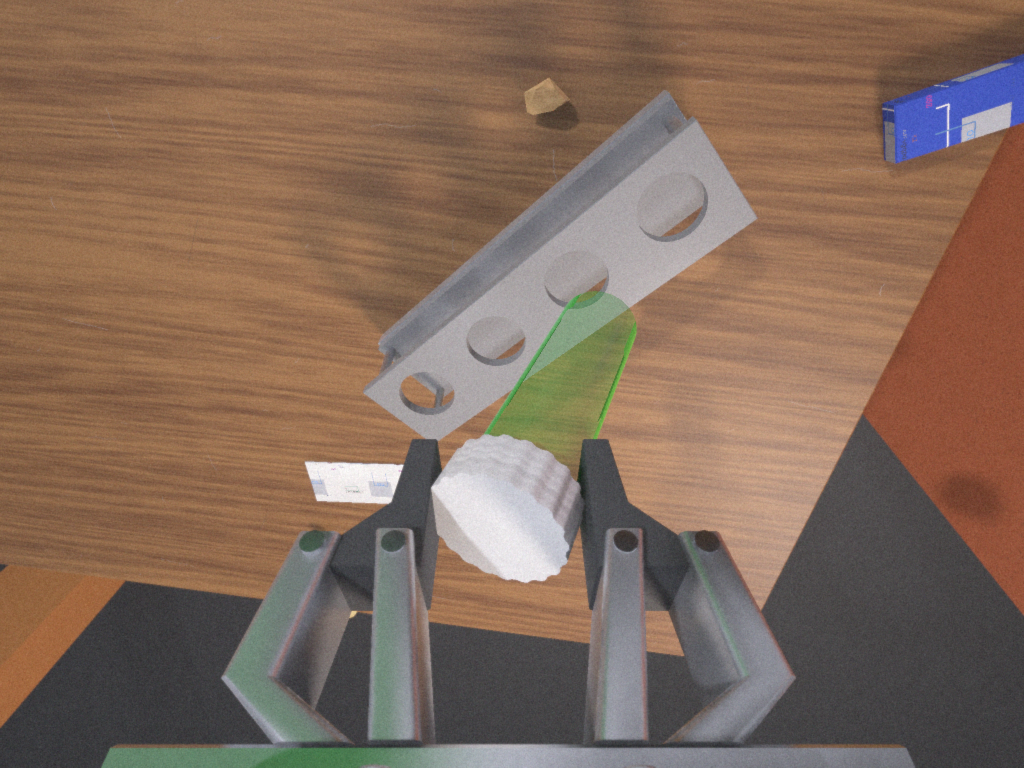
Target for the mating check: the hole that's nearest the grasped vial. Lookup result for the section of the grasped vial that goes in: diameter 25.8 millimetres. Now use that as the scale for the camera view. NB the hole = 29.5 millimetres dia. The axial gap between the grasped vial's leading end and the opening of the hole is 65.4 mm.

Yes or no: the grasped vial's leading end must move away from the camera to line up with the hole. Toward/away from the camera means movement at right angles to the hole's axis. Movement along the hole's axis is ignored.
yes
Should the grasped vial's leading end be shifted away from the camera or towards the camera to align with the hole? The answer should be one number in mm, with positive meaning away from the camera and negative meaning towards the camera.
16.3
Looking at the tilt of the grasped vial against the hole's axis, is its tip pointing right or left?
right
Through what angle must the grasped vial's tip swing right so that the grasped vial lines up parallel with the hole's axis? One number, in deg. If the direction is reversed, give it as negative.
-20
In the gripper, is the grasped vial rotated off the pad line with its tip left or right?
right
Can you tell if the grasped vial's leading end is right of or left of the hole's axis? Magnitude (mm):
right, 4.7 mm
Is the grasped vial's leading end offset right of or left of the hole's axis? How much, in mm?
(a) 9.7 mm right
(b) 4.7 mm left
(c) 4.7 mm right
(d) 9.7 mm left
c
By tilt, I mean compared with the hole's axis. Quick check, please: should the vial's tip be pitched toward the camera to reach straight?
Yes
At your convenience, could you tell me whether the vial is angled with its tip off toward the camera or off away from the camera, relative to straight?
Away
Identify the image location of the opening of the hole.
(576,280)
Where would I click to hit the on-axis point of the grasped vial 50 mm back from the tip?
(554,412)
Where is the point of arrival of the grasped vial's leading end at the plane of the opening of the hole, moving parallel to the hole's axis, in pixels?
(579,245)
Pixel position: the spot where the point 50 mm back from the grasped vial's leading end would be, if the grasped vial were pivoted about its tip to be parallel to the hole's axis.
(622,424)
